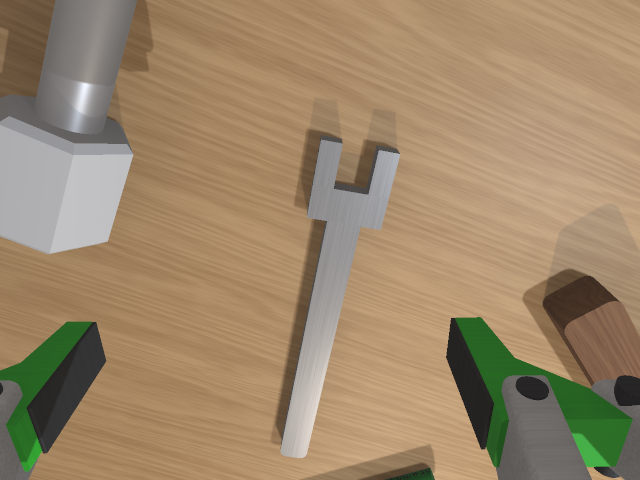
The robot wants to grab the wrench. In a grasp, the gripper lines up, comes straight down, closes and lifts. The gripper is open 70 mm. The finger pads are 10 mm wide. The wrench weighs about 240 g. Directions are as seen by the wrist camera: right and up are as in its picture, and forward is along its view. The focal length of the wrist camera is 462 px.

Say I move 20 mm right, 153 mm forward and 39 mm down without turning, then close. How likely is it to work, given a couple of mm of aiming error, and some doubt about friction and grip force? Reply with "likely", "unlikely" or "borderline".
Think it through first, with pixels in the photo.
Open fingertips: (275, 350) and (406, 349)
Their height above the table: 5 mm
Way in: clear.
The fingers overlap it by 4 mm from their tips.
Width at the pads: 15 mm
Once gripped, the pads press on it head-on.
Weight: about 240 g
Center of mass: (324, 308), 27 mm horizontally from the middle of where it's gripped
The pads can hold that.
Answer: likely

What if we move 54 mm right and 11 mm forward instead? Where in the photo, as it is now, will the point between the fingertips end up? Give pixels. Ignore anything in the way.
(518, 329)

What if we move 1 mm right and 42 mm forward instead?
(291, 309)

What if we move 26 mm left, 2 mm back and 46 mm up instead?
(144, 108)

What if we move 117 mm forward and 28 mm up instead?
(299, 223)

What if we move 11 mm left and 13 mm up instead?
(218, 273)

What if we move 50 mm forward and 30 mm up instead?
(290, 207)
